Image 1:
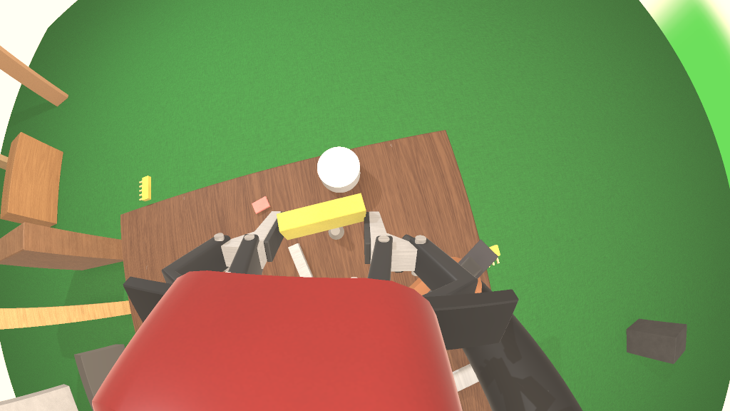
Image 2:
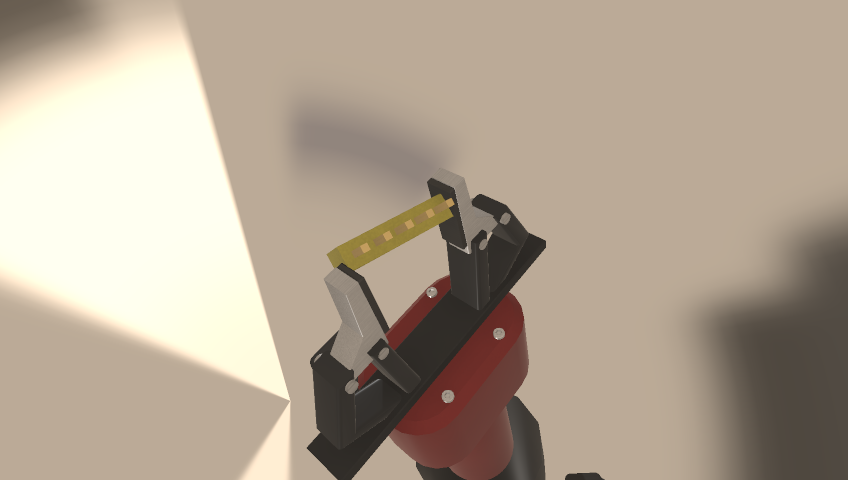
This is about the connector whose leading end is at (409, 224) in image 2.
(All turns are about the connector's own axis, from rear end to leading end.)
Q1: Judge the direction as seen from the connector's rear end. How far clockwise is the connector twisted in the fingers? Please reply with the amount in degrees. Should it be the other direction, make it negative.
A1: -15

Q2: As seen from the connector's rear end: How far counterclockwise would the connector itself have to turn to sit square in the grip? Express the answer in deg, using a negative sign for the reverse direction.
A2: -15

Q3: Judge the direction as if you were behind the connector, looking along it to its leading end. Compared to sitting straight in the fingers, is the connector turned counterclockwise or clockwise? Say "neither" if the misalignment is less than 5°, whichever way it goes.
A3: Counterclockwise
